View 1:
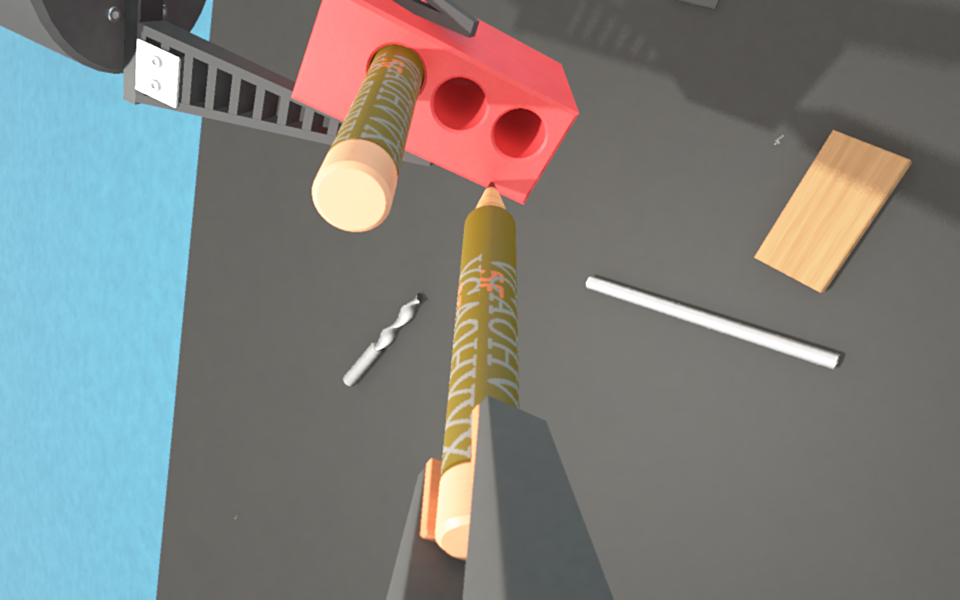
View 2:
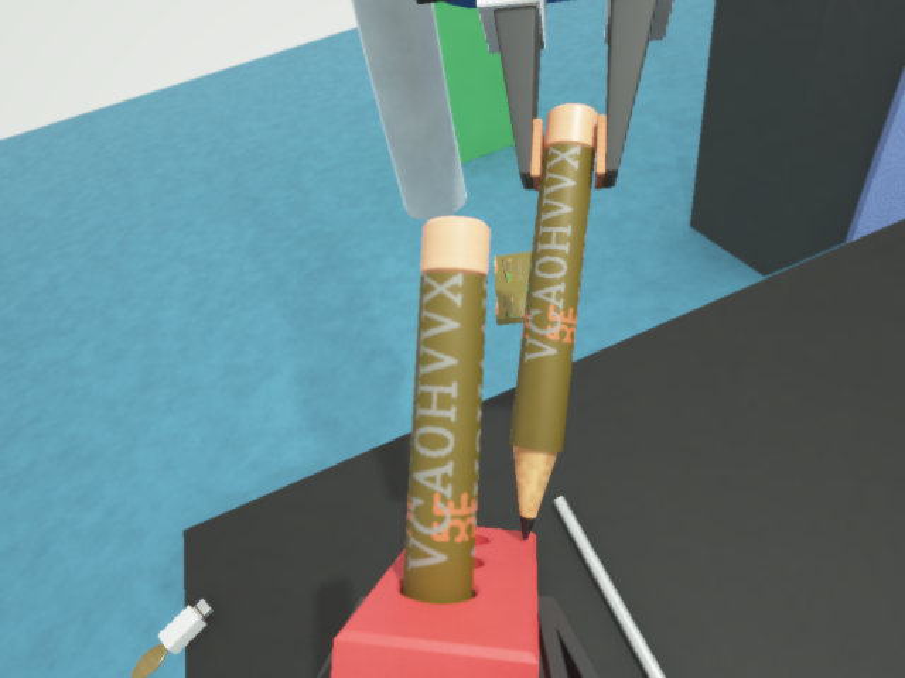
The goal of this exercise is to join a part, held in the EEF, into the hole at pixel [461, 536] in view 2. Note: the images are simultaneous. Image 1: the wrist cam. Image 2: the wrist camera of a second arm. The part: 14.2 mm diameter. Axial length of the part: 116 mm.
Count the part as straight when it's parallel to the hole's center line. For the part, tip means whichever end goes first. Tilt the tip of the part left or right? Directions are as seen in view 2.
Right
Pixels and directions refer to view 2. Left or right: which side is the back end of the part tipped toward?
Right
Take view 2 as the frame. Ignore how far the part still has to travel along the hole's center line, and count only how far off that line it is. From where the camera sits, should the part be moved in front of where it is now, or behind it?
behind
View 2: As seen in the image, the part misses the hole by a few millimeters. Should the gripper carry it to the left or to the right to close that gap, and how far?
To the left, 16.9 mm
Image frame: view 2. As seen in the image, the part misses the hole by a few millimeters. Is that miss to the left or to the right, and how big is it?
To the right, 16.9 mm
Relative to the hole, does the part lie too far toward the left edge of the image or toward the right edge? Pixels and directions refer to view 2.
It lies too far toward the right edge.
